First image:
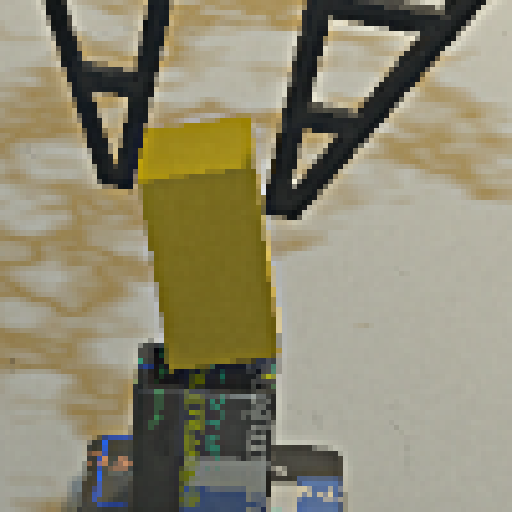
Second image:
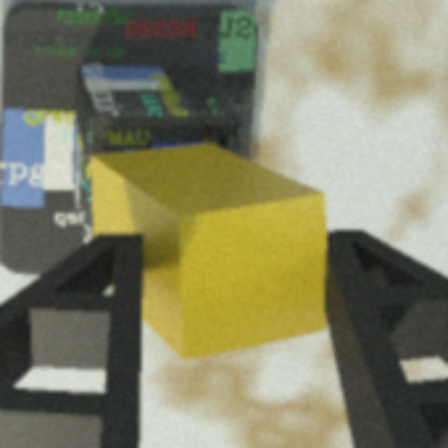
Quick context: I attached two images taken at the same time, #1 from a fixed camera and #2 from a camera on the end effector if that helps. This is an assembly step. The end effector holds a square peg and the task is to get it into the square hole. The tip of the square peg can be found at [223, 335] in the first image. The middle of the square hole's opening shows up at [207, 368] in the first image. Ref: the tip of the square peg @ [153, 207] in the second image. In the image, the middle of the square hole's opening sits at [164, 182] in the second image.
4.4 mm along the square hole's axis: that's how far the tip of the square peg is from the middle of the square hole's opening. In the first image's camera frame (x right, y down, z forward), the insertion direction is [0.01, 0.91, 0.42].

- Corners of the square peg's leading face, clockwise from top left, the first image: [168, 315], [277, 301], [280, 356], [168, 370]
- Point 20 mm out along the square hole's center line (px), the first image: [215, 231]
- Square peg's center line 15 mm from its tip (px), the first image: [209, 241]
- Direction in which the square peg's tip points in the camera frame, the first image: [0.21, 0.82, 0.53]
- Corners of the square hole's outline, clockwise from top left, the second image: [104, 126], [229, 124], [221, 233], [99, 236]
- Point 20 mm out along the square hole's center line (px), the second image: [194, 251]
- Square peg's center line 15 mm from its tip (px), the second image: [199, 239]
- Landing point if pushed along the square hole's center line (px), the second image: [148, 193]
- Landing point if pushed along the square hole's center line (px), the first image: [221, 364]
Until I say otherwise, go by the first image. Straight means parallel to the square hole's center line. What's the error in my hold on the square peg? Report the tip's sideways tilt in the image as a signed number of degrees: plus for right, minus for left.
10°
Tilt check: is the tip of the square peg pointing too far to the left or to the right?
right
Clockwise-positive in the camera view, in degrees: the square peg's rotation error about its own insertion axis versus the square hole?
-2°
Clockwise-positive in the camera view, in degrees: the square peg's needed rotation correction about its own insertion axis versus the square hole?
2°
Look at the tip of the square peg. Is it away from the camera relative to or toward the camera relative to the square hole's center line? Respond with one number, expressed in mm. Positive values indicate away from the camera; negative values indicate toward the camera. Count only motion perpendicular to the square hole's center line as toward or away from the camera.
1.6
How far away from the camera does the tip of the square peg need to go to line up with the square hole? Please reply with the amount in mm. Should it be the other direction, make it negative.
-1.6
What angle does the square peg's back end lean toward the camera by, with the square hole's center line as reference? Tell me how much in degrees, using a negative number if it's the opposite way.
10
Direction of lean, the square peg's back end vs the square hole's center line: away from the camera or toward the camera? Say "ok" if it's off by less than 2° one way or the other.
Toward
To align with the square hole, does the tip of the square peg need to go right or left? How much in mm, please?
2.0 mm left
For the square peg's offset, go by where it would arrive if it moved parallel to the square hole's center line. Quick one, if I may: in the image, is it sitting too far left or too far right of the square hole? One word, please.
right
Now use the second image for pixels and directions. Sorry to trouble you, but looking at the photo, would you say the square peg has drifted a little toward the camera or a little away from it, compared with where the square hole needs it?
away
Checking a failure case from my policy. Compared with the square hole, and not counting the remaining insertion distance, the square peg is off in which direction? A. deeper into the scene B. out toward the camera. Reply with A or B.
A
